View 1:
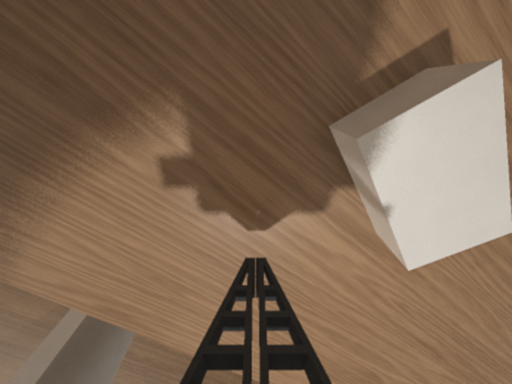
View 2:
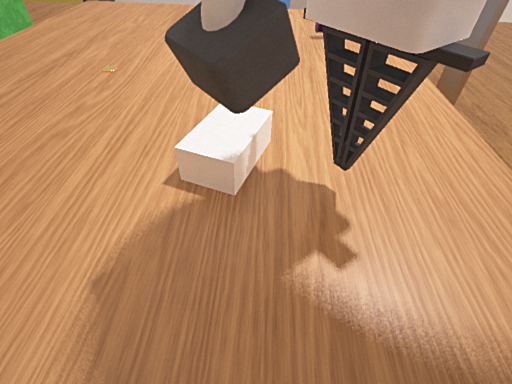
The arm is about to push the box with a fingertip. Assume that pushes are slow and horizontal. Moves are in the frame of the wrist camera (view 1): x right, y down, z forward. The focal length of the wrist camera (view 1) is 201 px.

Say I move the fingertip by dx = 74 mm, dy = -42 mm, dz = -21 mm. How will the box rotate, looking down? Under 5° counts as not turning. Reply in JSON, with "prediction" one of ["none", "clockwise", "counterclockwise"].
{"prediction": "none"}
